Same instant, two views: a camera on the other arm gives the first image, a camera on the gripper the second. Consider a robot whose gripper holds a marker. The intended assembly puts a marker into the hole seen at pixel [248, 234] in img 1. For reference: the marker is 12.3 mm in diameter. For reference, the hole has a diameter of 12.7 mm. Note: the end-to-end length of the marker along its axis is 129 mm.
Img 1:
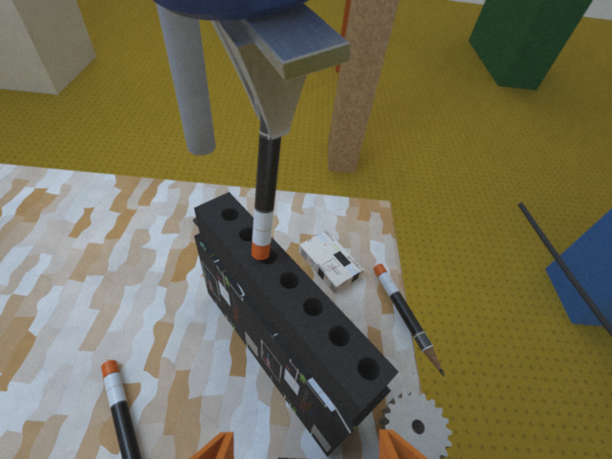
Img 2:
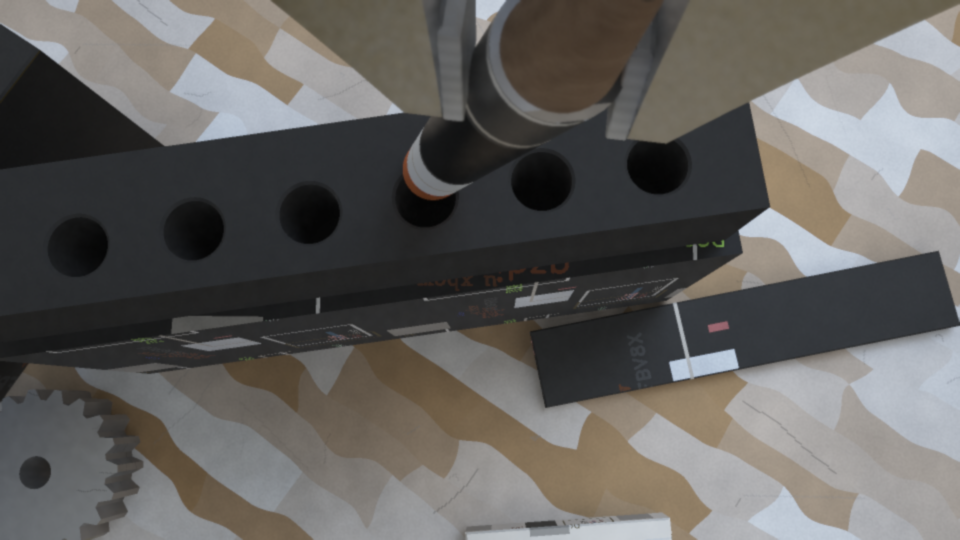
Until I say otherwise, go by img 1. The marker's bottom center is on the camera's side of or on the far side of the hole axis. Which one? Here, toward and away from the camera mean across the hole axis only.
Camera's side

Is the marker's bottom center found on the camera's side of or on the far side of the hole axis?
Camera's side

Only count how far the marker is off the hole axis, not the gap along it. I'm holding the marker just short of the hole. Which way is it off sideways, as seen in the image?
Right.

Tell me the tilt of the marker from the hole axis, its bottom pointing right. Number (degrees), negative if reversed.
-4.8

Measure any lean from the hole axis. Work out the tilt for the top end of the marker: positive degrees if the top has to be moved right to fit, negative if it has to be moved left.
-4.8°

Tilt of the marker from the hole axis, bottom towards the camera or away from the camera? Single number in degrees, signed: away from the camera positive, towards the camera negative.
-14.1

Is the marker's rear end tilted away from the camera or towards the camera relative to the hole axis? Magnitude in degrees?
Away, 14.1°

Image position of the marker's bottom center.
(260, 255)

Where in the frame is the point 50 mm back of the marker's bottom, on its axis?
(265, 191)

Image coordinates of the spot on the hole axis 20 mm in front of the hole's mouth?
(247, 215)

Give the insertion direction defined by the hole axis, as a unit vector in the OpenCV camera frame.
[-0.09, 0.65, 0.76]

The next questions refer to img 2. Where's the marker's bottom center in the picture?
(432, 170)

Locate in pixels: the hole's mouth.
(541, 180)

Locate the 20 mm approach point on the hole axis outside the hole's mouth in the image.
(547, 151)

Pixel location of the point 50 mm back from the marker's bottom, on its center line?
(468, 136)

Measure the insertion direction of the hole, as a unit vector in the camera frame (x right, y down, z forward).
[0.02, 0.16, 0.99]

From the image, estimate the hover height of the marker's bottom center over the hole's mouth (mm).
2.4 mm

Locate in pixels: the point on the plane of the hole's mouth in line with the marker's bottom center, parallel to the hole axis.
(433, 173)

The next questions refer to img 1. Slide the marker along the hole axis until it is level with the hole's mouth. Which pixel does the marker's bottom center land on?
(260, 257)

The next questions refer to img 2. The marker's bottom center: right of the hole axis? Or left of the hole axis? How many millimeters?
Left, 22.3 mm
